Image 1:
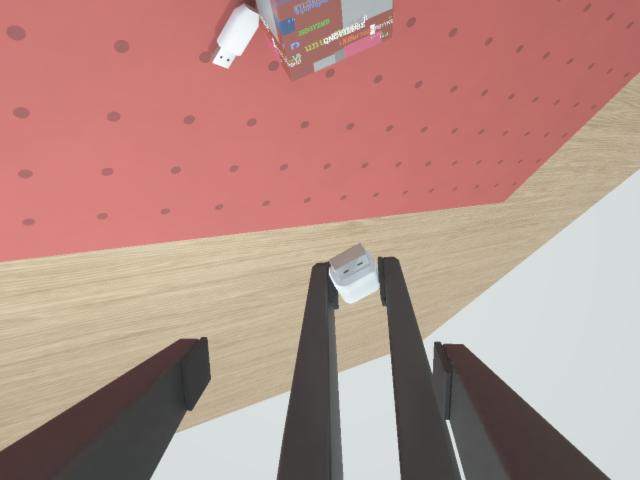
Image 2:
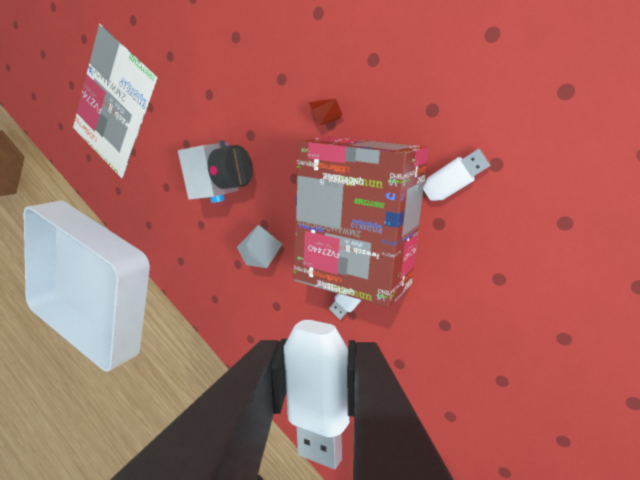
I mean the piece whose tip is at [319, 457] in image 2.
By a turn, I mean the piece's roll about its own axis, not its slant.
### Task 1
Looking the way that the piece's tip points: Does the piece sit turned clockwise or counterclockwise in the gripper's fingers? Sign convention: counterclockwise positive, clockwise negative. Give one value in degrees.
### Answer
-25
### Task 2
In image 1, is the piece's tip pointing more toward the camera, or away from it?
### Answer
toward
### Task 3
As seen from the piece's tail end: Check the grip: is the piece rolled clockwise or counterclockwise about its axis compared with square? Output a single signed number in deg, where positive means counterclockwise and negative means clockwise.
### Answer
-25
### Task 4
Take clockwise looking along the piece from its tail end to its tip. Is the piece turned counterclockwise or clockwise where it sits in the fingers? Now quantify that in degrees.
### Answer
25° clockwise
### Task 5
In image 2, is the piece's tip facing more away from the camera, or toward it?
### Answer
away
